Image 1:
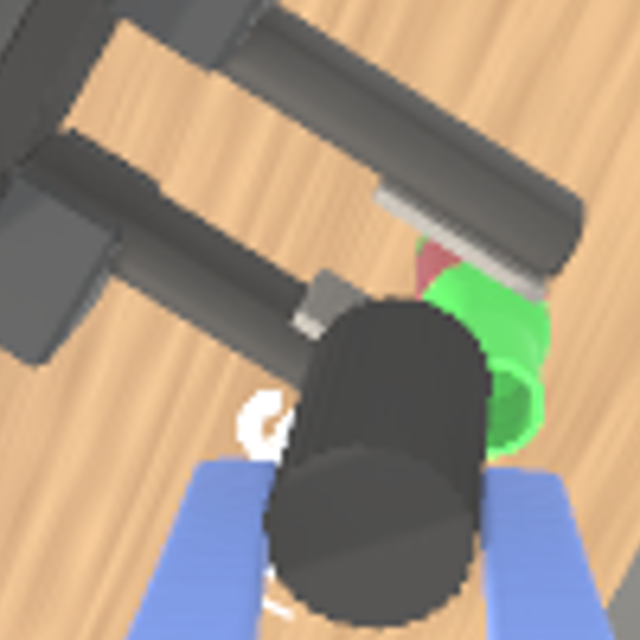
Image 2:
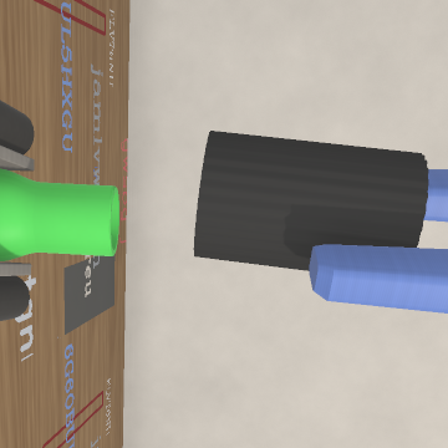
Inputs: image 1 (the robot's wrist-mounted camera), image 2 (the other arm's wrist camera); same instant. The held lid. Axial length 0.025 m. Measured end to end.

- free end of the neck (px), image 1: [490, 409]
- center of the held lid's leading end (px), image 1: [399, 379]
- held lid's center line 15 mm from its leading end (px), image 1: [382, 469]
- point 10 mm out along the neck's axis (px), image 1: [494, 460]
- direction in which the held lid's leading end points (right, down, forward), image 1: [0.10, -0.43, 0.90]
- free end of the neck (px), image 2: [115, 221]
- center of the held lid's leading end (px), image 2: [202, 194]
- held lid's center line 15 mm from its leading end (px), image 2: [323, 209]
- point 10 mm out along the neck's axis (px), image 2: [183, 225]
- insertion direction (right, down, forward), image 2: [-1.00, -0.06, 0.05]
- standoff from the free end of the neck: 12.5 mm
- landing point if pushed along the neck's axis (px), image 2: [104, 190]
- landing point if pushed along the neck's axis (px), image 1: [400, 320]
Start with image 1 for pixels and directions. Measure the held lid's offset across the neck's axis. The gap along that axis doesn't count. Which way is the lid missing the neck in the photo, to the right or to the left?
It's missing it to the left.
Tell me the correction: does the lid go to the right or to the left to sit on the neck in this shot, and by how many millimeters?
To the right, 7.8 millimeters
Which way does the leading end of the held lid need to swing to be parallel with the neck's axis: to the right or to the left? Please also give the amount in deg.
left, 4.8°
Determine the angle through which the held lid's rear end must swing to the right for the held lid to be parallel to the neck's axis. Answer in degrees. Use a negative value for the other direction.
4.8
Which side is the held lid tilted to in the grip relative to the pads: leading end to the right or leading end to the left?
right
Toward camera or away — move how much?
9.2 mm away from the camera.
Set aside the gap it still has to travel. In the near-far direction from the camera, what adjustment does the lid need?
Move it farther from the camera.
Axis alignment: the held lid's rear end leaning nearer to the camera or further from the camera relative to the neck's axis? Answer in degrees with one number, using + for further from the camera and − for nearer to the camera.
1.7
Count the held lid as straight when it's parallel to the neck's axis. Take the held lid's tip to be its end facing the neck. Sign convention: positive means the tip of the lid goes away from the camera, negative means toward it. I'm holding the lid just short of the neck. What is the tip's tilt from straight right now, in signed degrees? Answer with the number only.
-1.7
